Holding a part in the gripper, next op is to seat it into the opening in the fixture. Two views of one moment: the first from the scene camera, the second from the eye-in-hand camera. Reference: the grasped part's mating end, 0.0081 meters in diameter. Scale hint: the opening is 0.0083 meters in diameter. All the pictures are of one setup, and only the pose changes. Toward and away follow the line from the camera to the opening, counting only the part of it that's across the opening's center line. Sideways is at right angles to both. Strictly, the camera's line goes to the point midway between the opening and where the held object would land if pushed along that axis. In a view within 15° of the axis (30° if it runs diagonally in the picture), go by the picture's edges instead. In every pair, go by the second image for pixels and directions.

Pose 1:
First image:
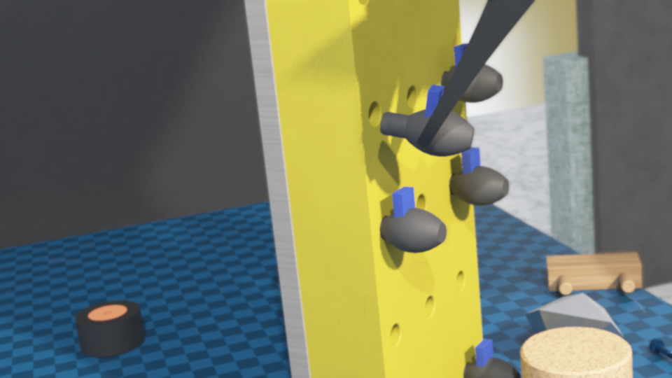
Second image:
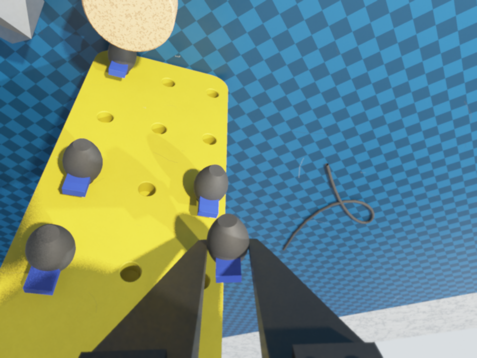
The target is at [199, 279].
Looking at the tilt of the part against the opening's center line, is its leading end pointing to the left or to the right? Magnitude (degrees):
right, 20.3°

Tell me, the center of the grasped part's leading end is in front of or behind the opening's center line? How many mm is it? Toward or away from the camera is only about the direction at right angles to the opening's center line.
behind, 5.2 mm
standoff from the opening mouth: 8.8 mm

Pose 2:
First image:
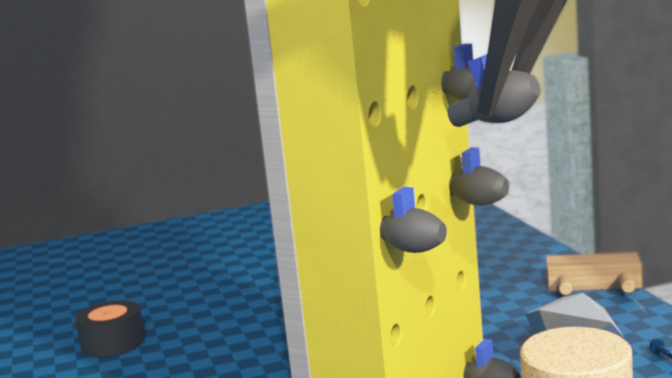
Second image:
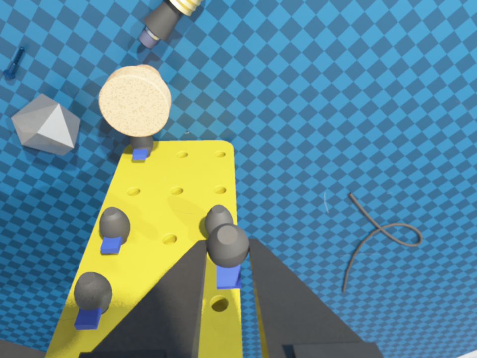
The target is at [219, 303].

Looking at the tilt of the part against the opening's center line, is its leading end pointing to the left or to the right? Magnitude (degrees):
right, 1.4°

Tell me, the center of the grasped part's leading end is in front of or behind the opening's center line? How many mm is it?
in front, 1.0 mm
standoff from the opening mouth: 33.0 mm

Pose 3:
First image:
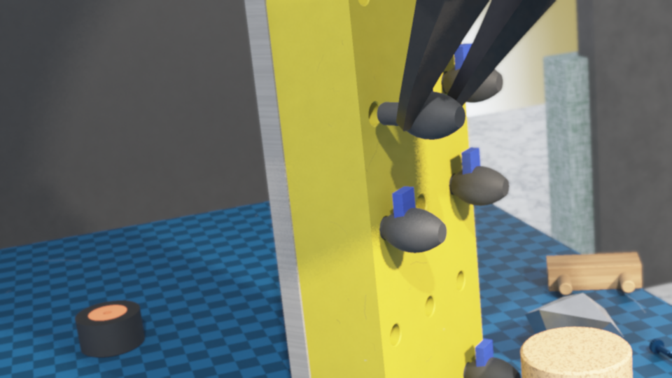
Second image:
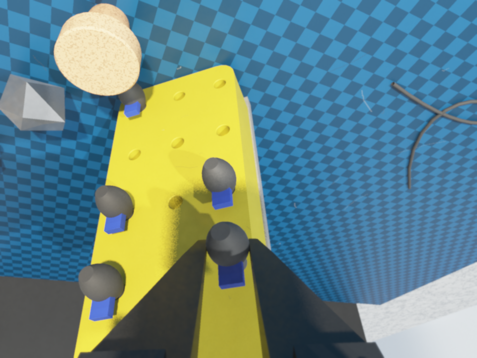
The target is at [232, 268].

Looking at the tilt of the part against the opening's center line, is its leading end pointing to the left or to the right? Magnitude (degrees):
left, 5.1°

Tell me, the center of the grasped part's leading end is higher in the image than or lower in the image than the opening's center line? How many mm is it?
lower, 1.0 mm
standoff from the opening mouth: 5.8 mm
